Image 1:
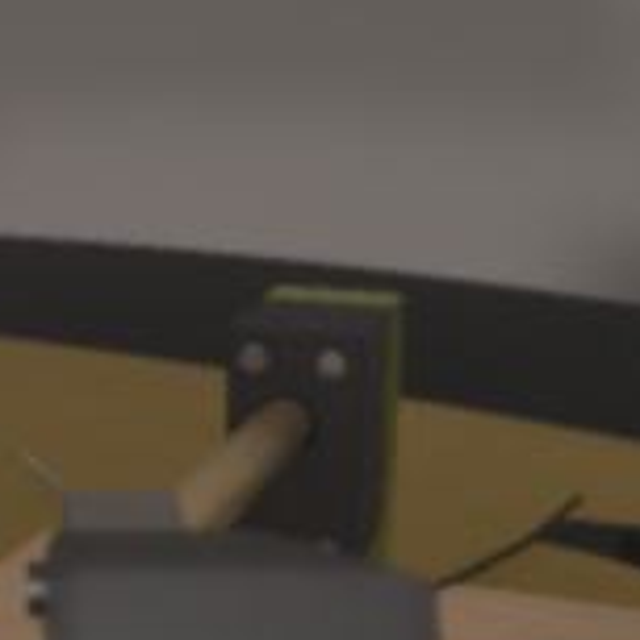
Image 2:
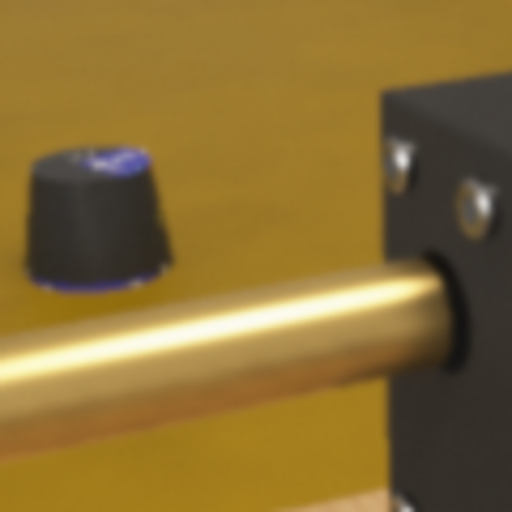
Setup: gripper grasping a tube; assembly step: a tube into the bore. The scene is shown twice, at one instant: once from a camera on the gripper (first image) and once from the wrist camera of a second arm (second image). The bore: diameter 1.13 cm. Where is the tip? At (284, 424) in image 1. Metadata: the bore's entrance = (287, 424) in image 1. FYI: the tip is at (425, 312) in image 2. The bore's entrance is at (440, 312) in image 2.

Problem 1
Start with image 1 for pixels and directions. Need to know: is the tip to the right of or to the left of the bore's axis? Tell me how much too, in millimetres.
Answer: left, 0.2 mm

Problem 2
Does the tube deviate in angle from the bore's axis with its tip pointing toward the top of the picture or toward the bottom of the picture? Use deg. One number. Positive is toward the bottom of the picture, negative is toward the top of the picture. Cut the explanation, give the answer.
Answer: 0
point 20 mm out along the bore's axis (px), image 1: (260, 452)
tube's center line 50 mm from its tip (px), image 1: (202, 507)
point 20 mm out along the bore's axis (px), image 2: (230, 356)
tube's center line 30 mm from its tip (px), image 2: (96, 380)
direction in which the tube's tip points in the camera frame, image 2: [0.91, -0.18, 0.36]
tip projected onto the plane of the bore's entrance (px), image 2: (439, 309)
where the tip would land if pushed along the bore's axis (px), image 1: (286, 422)

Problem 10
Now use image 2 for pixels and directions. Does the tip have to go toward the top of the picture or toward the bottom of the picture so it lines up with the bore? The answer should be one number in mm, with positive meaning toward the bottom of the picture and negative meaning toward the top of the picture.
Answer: 0.3
